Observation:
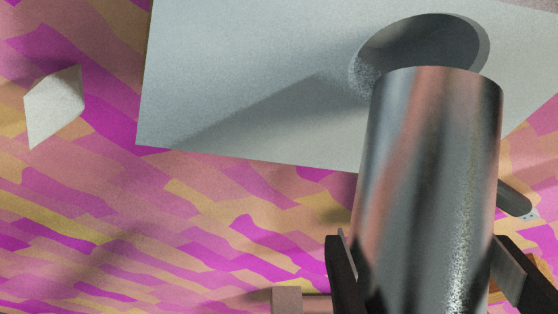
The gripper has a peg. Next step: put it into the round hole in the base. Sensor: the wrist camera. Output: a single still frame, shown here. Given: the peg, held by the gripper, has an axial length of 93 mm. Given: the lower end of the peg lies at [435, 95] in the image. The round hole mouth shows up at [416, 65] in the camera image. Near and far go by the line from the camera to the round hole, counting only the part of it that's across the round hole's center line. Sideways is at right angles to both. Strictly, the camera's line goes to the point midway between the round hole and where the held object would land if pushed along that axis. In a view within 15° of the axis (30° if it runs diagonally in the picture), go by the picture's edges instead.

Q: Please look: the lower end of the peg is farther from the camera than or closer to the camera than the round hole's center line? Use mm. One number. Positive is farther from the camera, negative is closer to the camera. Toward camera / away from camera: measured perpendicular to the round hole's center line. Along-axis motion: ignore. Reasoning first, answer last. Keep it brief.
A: Leading end at [435, 95], round hole at [416, 65]
Gap along the axis ≈ 10.2 mm
Pushed straight in, it lands at [426, 66]
Its miss has a component of 3.8 px farther from the camera
Scale that way ≈ 2.35 px/mm
Offset = 3.8 / 2.35 = 1.6 mm
Final answer: 1.6

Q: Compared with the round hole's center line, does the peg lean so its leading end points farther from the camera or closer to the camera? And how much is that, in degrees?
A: Closer, 10 deg
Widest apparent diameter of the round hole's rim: 131 px
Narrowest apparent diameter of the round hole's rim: 79 px
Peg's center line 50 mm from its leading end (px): [410, 289]
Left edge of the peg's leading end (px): [374, 94]
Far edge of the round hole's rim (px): [427, 100]
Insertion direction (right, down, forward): [0.00, -0.81, 0.59]
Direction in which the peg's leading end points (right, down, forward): [0.24, -0.93, 0.30]
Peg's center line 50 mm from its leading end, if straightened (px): [496, 284]
